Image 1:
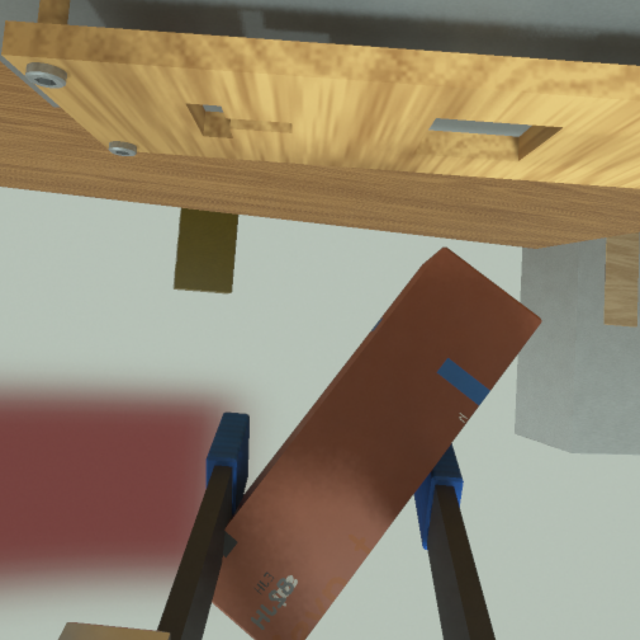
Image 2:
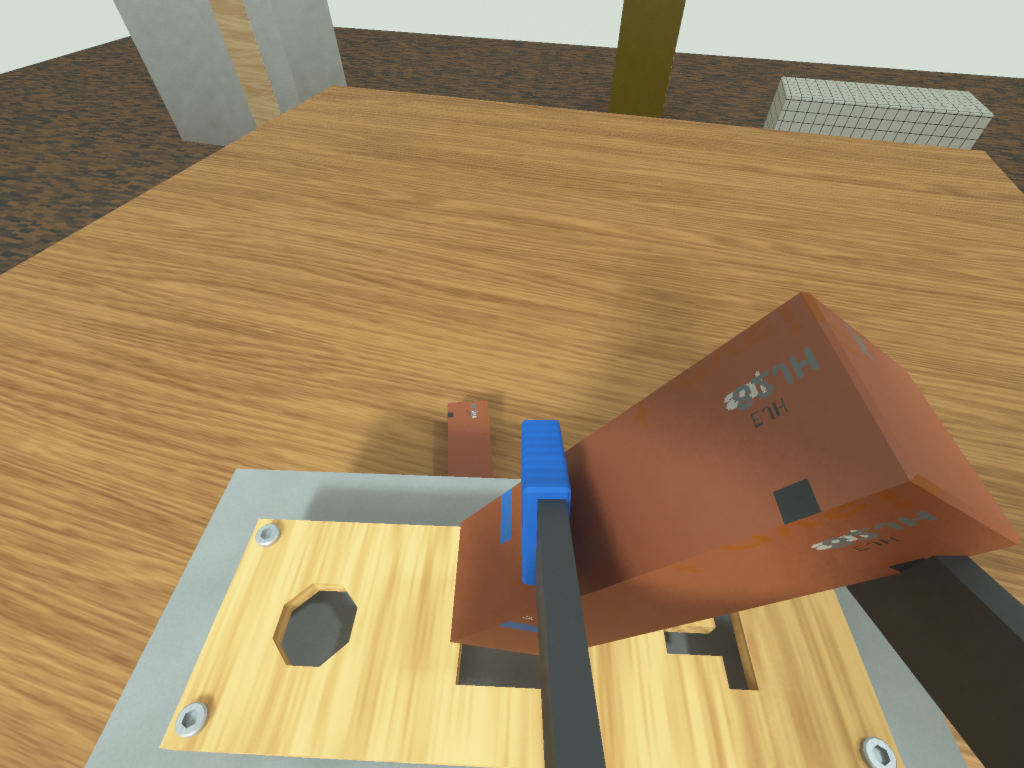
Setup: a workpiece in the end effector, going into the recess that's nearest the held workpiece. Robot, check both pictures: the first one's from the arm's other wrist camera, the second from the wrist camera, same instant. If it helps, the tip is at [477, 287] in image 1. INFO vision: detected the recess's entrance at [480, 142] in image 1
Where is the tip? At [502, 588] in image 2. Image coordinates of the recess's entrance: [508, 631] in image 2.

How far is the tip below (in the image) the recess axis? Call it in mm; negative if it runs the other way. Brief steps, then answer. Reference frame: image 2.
Tip at [502, 588], recess at [508, 631]
Gap along the axis ≈ 31.5 mm
Pushed straight in, it lands at [504, 629]
Its miss has a component of 1.9 px toward the top of the picture
Scale that way ≈ 4.14 px/mm
Offset = 1.9 / 4.14 = 0.5 mm
Answer: -0.5

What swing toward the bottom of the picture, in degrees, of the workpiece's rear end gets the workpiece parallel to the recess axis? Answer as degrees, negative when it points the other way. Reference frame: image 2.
-3

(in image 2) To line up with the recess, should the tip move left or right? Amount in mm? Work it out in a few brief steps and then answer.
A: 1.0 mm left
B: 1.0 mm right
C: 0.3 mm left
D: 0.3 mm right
Tip at [502, 588], recess at [508, 631]
Gap along the axis ≈ 31.5 mm
Pushed straight in, it lands at [504, 629]
Its miss has a component of 3.7 px left
Scale that way ≈ 3.78 px/mm
Offset = 3.7 / 3.78 = 1.0 mm
Answer: B

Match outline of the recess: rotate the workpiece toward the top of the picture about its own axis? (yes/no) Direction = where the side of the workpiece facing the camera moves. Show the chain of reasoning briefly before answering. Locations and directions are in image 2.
Across its tip, its midline runs from [500, 647] to [504, 537]
Matched to the recess, that would run from [498, 646] to [505, 538]
So it's rolled about 2° toward the bottom of the picture
Answer: Yes

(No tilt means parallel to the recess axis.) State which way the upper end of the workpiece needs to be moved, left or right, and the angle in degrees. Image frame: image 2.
Left, 34 degrees

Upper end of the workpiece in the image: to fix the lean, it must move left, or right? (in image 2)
left
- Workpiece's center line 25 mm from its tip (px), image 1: [406, 381]
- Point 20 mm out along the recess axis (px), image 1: [476, 233]
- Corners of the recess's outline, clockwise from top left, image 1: [435, 118], [564, 127], [518, 161], [412, 154]
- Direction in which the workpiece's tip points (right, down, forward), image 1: [0.62, -0.78, 0.09]
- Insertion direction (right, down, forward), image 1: [0.07, -0.99, 0.09]
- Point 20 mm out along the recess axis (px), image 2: [507, 607]
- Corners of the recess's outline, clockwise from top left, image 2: [466, 581], [555, 585], [556, 689], [455, 684]
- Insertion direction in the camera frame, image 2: [0.00, 0.67, 0.74]
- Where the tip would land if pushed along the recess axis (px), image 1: [484, 142]

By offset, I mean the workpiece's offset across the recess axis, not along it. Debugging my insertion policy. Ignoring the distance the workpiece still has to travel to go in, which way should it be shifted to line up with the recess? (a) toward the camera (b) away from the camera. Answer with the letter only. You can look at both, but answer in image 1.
a

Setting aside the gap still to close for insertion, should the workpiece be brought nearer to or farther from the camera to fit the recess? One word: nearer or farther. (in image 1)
nearer
